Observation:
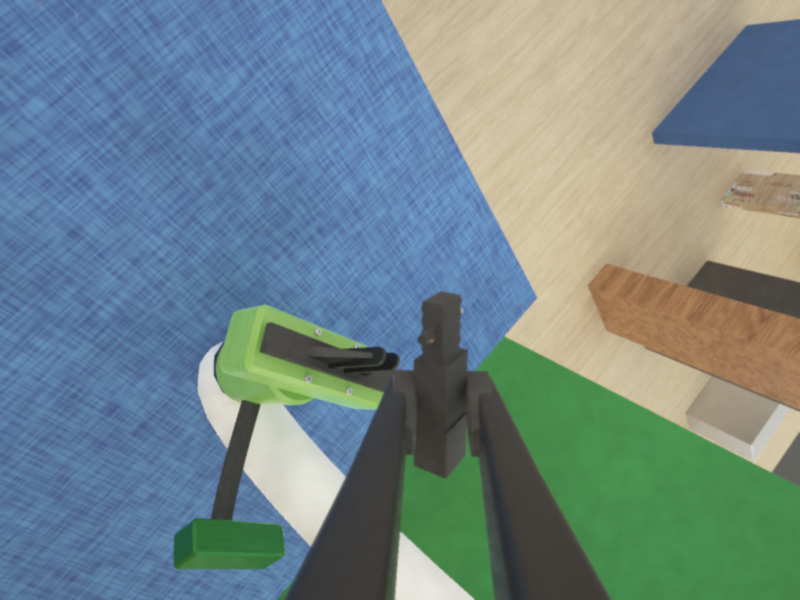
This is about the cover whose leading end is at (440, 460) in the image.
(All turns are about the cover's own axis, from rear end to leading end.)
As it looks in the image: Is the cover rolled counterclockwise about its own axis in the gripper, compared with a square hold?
No

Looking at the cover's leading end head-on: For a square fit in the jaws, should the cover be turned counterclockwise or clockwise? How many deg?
30° clockwise

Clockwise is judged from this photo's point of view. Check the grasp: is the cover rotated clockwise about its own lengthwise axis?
Yes
